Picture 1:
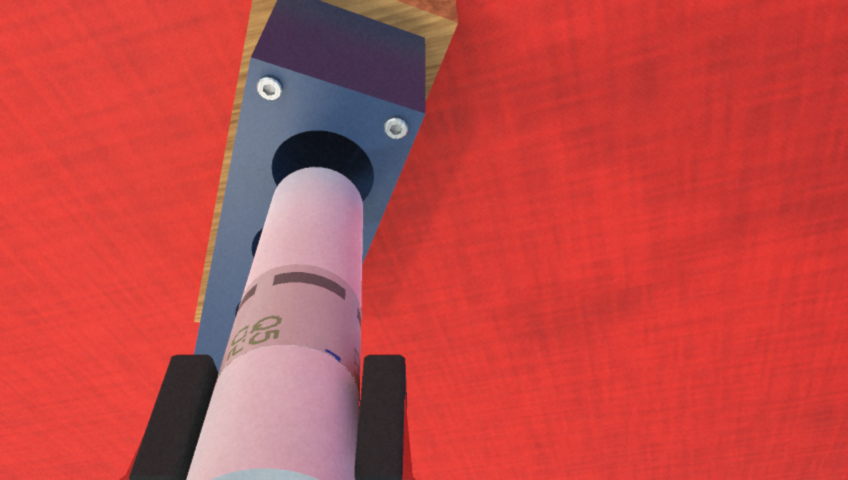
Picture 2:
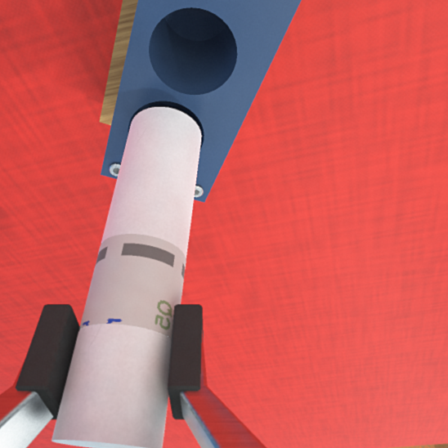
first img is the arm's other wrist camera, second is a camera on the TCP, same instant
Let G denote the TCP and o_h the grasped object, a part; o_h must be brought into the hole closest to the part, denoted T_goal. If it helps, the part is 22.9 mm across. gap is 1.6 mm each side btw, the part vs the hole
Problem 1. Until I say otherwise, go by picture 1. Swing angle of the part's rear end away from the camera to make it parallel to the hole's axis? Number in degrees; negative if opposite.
13

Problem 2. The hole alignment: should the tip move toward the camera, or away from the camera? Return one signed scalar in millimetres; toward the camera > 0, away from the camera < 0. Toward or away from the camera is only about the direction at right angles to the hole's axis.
5.7

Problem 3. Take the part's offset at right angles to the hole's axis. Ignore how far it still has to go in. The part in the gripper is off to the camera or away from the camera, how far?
Away from the camera, 5.7 mm.

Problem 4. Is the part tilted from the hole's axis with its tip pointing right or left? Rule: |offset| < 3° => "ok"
ok
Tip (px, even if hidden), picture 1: [318, 207]
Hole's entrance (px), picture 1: [323, 174]
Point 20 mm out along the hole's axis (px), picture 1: [312, 224]
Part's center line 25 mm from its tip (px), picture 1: [310, 258]
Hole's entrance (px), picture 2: [166, 135]
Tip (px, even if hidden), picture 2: [166, 131]
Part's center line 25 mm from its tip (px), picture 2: [154, 194]
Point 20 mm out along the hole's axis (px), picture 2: [161, 172]
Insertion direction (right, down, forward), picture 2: [0.00, -0.73, 0.69]
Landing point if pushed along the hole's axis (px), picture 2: [168, 120]
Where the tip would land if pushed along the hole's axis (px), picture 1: [321, 191]

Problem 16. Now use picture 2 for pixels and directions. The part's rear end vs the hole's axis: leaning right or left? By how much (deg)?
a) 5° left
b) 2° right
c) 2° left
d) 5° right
c

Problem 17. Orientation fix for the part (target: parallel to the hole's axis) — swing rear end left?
No
